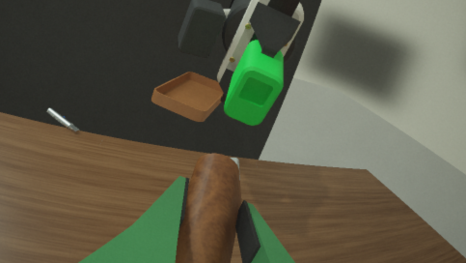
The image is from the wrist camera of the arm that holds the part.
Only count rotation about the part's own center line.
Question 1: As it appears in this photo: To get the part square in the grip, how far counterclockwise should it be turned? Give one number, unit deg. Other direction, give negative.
-28

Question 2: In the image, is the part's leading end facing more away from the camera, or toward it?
Away

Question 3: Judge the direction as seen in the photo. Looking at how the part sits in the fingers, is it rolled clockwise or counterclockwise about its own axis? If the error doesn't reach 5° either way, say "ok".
Counterclockwise

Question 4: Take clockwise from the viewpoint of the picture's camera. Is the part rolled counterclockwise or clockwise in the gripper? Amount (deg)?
28° counterclockwise
